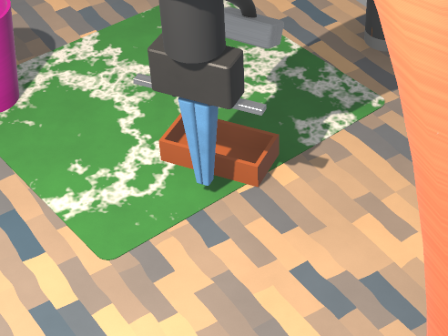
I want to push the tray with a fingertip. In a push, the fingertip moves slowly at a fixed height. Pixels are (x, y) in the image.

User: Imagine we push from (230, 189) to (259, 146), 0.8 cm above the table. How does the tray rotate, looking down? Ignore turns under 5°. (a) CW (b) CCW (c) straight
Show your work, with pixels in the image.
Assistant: In the image, it goes mostly up.
The center of mass is at (219, 150).
The push's line passes right of the center of mass.
Pushing up, right of the center of mass, turns it counterclockwise.
Answer: b
